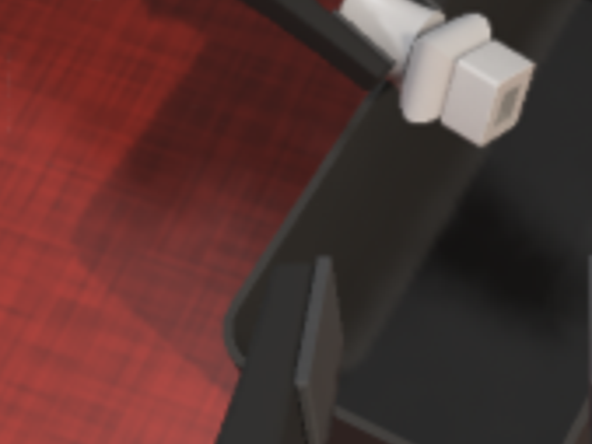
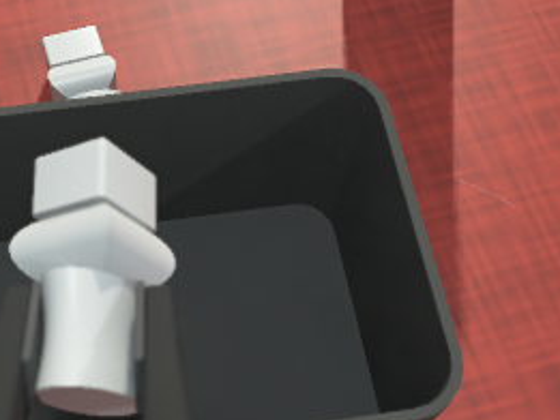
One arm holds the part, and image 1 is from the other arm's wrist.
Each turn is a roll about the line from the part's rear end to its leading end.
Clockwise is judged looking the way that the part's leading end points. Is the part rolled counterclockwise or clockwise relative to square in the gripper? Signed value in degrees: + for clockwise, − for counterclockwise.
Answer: -31

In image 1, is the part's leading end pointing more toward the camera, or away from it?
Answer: toward

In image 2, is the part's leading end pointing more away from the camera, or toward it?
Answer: away
